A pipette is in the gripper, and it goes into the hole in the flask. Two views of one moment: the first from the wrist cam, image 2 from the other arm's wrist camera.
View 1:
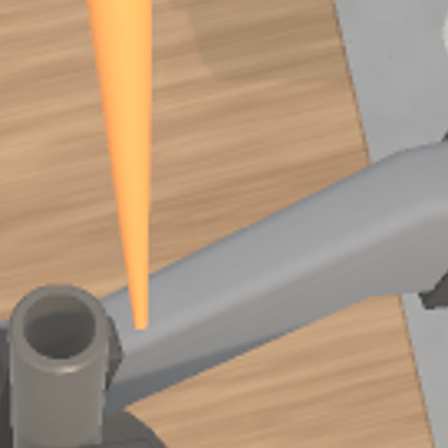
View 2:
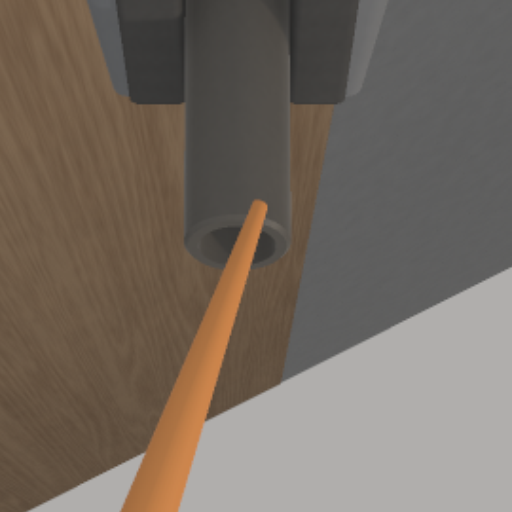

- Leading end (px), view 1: [140, 324]
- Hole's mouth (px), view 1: [59, 326]
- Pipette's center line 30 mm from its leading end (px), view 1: [124, 76]
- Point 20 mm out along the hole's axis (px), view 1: [62, 220]
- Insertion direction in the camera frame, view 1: [-0.02, 0.41, 0.91]
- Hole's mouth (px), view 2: [237, 247]
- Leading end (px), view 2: [260, 204]
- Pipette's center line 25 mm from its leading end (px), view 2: [166, 466]
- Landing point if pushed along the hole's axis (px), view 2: [260, 200]
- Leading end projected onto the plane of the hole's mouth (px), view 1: [140, 326]
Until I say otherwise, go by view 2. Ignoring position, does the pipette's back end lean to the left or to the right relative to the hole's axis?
Left
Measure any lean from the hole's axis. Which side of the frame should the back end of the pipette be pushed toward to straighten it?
Right
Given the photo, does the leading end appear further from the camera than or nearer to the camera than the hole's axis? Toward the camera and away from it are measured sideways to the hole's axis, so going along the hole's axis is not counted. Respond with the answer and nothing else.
Nearer
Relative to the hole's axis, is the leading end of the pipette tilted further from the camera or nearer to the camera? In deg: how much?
Nearer, 1 degree
